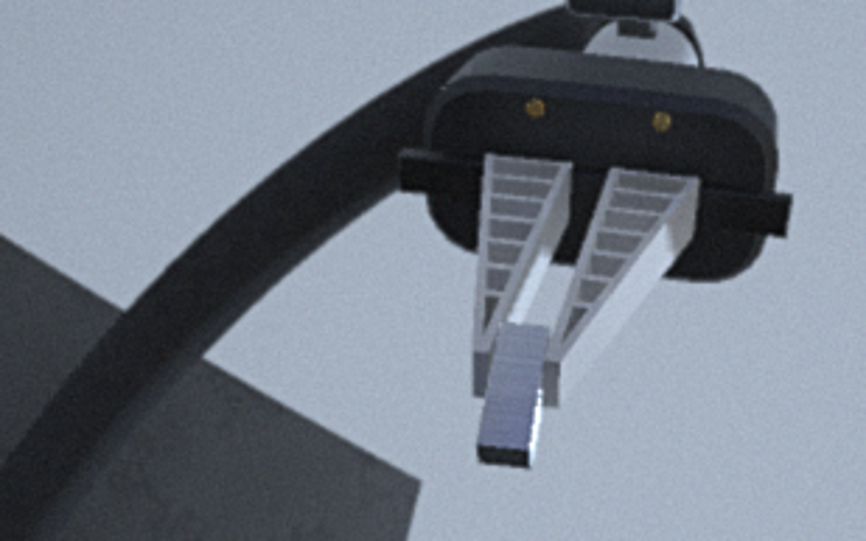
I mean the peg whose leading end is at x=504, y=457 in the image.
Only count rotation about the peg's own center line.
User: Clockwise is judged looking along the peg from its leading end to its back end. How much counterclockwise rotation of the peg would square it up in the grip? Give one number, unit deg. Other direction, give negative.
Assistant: 2.2

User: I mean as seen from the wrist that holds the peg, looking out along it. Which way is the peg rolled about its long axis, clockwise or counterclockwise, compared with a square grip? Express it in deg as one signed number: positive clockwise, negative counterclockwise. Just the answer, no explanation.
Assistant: -2.2
